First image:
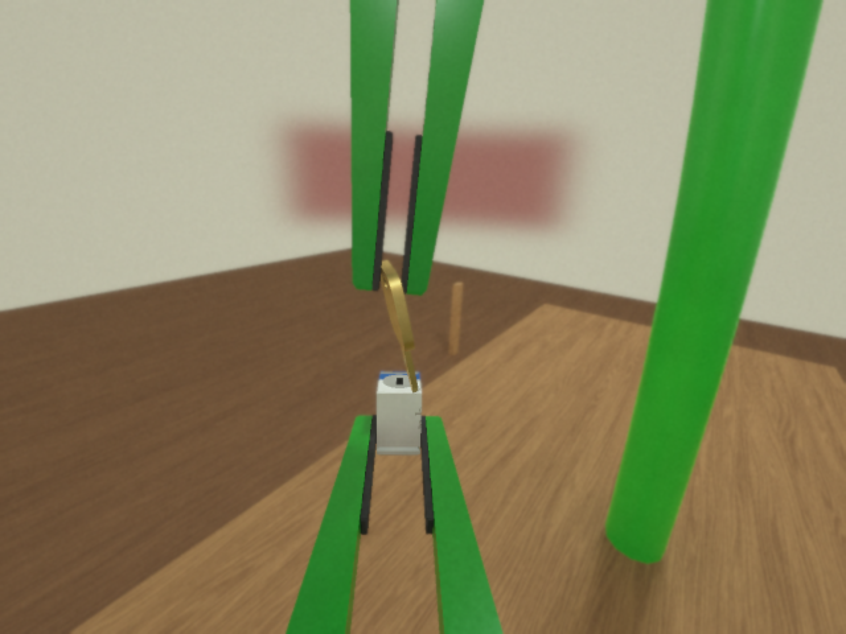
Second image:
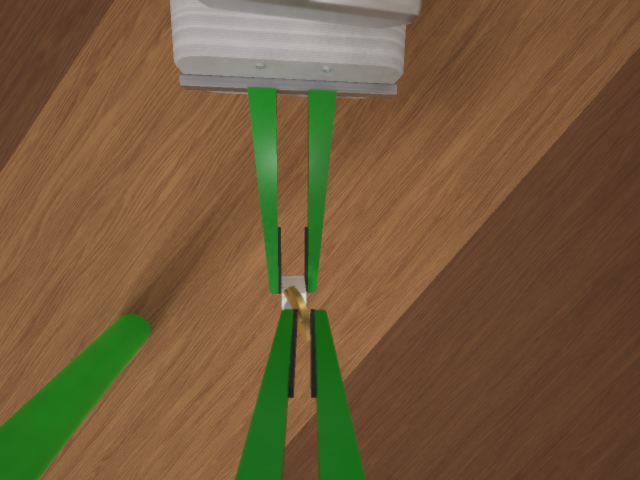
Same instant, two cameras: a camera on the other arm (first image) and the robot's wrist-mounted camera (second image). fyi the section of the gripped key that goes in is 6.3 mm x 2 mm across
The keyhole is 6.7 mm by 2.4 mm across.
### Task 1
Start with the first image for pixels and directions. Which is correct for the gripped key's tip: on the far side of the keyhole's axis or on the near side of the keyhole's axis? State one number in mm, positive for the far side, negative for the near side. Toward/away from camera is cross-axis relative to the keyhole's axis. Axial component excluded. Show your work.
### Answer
The first image: tip at (414, 390), keyhole at (399, 381)
The second image: tip at (285, 292), keyhole at (294, 307)
Let g be the gap along the axis, d the offset away from the first image's camera, and s the offset to the right in the first image
s ≈ 5.3 mm
In the first image it looks -3.0 mm out along the axis: 0.92 g + 0.39 d - 0.01 s = -3.0
In the second image it looks -8.8 mm out along the axis: 0.55 g + 0.83 d - 0.07 s = -8.8
Solving: g = 1.5 mm, d = -11.2 mm
Answer: -11.2

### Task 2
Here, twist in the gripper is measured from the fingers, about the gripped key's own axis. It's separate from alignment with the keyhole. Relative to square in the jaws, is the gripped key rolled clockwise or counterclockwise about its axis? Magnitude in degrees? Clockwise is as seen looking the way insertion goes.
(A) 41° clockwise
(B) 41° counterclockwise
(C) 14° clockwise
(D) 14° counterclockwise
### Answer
D

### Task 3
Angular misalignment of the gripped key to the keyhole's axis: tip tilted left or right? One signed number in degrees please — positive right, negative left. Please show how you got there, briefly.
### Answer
Tip at (414, 390)
30 mm back along its center line: (396, 308)
If it were straight, that would be at (417, 301)
The difference has a component of 20.8 px left
At about 3.27 px/mm, that's 20.8 / 3.27 = 6.4 mm
Its back end leans asin(6.4 / 30) = 12° that way, so its tip points right
Answer: 12

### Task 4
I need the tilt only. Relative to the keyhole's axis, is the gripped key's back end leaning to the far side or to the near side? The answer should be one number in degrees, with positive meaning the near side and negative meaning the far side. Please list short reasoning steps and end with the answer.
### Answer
If it were straight, the gripped key would be seen about 66° from end-on
It's seen about 55° from end-on
Its back end leans 66 - 55 = 11° to the near side, so its tip points to the far side
Answer: 11

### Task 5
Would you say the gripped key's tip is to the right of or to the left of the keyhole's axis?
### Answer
right

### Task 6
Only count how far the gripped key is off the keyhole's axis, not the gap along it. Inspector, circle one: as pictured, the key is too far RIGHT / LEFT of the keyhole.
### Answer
Right
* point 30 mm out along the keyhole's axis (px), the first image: (401, 299)
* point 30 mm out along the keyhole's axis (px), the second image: (296, 339)
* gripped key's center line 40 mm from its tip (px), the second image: (304, 320)
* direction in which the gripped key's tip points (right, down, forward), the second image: [-0.32, -0.14, 0.94]
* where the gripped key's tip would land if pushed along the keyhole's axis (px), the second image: (285, 291)
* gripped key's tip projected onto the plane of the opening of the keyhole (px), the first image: (414, 394)
